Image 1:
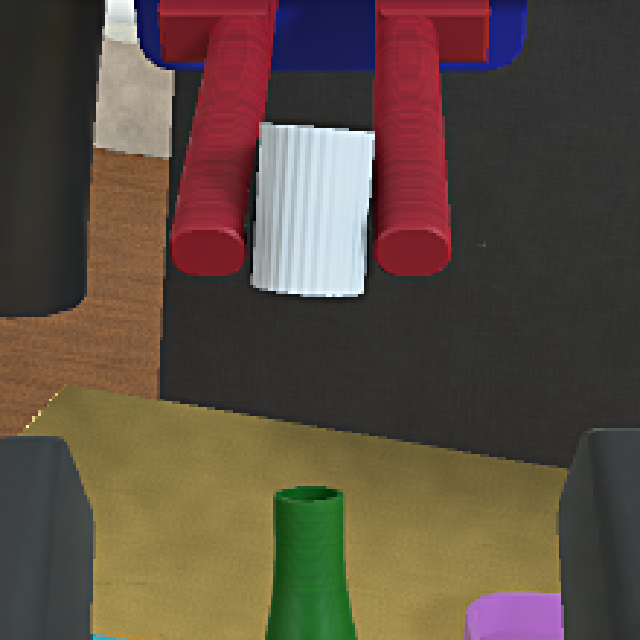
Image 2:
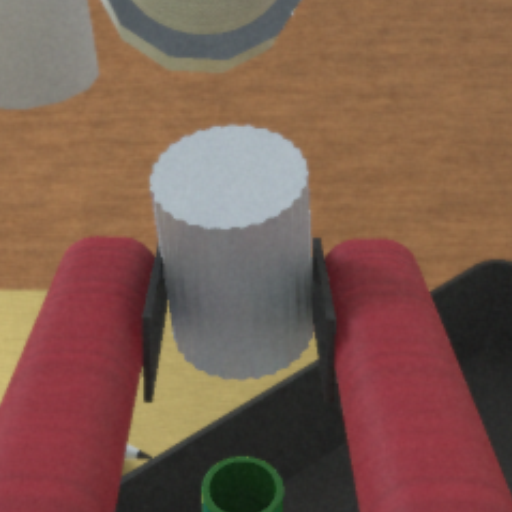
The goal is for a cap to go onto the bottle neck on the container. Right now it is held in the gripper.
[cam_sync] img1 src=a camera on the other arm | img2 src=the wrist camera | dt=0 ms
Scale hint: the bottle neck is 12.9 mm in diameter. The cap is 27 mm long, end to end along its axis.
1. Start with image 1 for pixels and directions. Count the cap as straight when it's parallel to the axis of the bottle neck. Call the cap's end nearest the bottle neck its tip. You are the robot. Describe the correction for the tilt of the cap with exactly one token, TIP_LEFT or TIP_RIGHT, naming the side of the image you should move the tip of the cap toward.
TIP_RIGHT

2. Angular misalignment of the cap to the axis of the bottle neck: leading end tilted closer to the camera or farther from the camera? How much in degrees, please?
0°
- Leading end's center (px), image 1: [307, 288]
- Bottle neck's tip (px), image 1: [309, 493]
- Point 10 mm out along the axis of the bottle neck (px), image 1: [308, 440]
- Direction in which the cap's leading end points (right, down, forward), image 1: [-0.08, 0.97, 0.22]
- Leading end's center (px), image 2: [244, 326]
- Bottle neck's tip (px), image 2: [242, 488]
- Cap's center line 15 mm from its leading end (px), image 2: [236, 247]
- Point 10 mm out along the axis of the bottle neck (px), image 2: [243, 448]
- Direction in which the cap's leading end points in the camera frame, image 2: [0.06, 0.71, 0.70]
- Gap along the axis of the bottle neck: 3.73 cm
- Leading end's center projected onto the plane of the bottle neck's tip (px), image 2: [242, 487]
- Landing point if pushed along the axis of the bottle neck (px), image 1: [309, 494]

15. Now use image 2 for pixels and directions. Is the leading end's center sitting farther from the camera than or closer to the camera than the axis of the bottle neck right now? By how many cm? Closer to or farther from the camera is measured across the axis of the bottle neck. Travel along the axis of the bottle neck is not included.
0.01 cm farther
